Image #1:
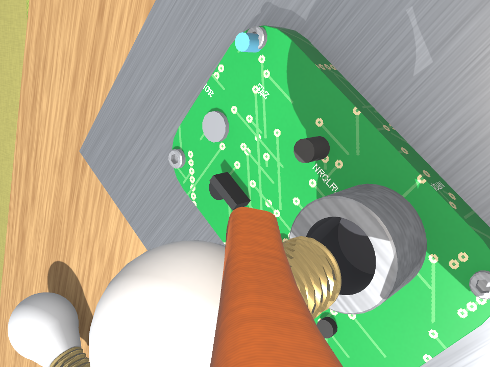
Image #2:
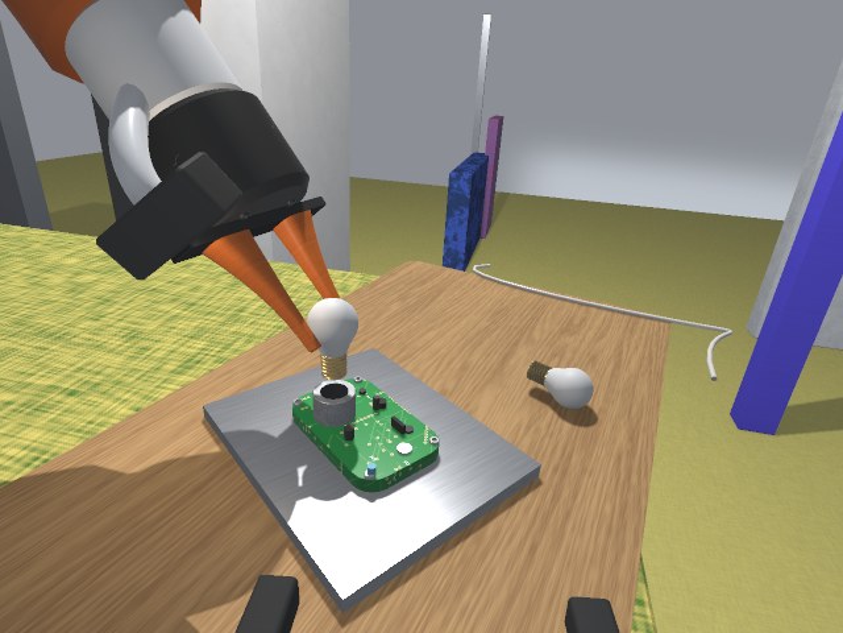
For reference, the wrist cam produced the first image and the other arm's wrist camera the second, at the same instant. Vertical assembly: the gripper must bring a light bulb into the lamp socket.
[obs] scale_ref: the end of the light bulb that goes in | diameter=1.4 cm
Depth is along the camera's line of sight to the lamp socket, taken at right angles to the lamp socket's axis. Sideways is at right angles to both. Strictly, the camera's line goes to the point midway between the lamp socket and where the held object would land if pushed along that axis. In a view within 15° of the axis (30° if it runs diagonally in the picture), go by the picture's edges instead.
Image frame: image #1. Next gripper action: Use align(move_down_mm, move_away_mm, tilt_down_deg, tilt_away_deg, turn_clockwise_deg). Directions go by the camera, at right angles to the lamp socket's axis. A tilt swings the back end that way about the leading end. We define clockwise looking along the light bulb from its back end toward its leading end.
align(-0.2, -0.2, 0, 0, 0)
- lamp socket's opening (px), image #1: [338, 256]
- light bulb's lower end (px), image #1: [308, 273]
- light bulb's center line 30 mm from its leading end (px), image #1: [191, 338]
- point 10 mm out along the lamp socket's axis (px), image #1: [311, 270]
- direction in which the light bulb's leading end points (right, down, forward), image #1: [0.61, -0.16, 0.78]
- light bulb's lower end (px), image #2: [334, 373]
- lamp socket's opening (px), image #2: [334, 391]
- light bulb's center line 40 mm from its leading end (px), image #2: [332, 305]
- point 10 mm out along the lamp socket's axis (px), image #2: [334, 375]
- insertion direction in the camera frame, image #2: [-0.06, 0.91, 0.41]
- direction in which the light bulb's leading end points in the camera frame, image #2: [-0.05, 0.91, 0.40]
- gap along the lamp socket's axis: 10.8 mm
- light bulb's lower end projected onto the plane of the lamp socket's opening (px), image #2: [334, 390]
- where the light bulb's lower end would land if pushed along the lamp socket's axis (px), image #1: [337, 257]
